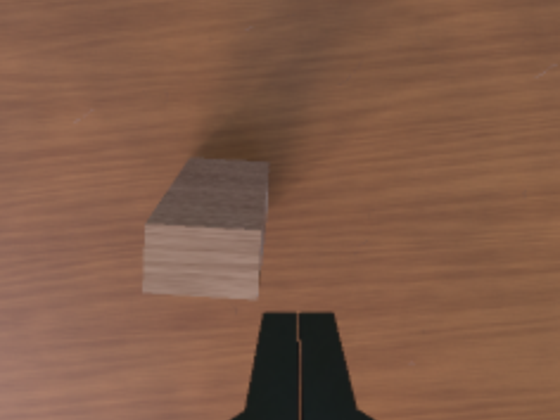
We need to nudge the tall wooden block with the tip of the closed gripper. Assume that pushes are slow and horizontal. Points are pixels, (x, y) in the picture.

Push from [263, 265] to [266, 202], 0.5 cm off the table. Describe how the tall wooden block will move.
It slides, and turns counterclockwise by about 25° (seen from above).

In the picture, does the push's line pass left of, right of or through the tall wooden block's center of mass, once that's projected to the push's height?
Right of it

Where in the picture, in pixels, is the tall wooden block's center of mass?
[217, 216]

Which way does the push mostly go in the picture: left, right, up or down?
up
